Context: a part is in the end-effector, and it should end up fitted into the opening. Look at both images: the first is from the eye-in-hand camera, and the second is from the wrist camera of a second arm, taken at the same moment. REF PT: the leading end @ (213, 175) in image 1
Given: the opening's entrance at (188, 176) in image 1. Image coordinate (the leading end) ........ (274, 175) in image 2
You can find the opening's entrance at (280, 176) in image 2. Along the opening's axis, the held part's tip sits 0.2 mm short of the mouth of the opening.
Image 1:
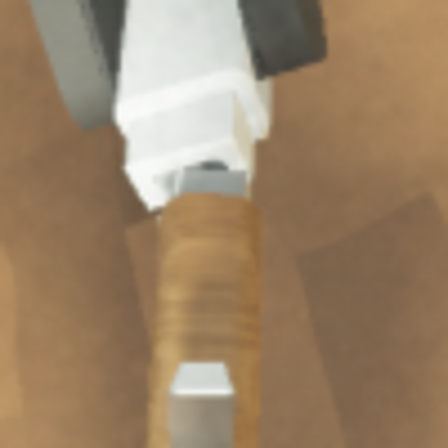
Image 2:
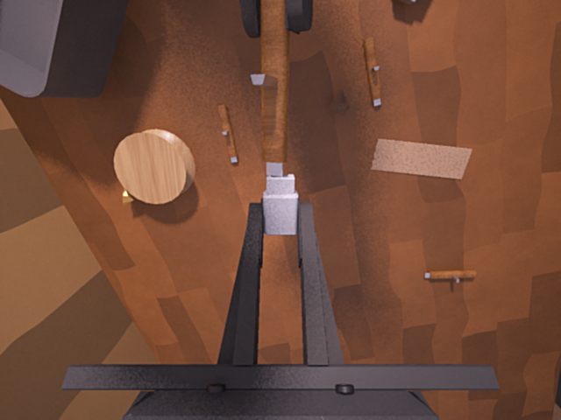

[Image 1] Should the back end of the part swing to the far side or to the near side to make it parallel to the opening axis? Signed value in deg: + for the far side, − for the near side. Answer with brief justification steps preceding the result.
If it were straight, the part would be seen about 43° from end-on
It's seen about 47° from end-on
Its back end leans 47 - 43 = 4° to the far side, so its leading end points to the near side
Answer: -4

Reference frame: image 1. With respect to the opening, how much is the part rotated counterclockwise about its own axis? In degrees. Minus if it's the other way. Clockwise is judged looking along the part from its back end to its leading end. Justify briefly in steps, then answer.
Across its leading end, its midline runs from (177, 173) to (249, 176)
Matched to the opening, that would run from (180, 183) to (247, 166)
So it's rolled about 22° clockwise
Answer: -22

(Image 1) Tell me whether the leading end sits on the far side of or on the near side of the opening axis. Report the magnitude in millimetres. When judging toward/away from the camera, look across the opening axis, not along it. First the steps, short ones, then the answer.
Image 1: leading end at (213, 175), opening at (188, 176)
Image 2: leading end at (274, 175), opening at (280, 176)
Let g be the gap along the axis, d the offset away from image 1's camera, and s the offset to the right in image 1
s ≈ 2.2 mm
In image 1 it looks -0.3 mm out along the axis: 0.68 g + 0.73 d - 0.01 s = -0.3
In image 2 it looks 0.3 mm out along the axis: 0.96 g + 0.26 d + 0.12 s = 0.3
Solving: g = 0.2 mm, d = -0.6 mm
Answer: 0.6 mm to the near side

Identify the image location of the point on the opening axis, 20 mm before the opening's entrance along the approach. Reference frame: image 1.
(177, 345)

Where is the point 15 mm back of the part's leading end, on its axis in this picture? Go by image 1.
(208, 306)

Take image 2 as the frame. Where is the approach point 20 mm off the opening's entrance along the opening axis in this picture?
(280, 121)

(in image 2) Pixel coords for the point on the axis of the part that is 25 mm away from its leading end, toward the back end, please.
(274, 105)

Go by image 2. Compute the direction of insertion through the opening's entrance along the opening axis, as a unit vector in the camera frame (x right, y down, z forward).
[0.00, 0.92, 0.40]

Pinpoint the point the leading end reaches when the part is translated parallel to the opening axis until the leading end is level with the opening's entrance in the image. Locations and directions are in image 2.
(274, 175)

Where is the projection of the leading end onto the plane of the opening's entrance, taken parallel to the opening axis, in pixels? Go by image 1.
(213, 173)

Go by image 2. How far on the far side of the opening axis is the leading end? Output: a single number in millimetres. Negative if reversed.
+0.4

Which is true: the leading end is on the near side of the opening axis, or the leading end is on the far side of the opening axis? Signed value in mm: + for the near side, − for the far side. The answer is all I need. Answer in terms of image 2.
-0.4
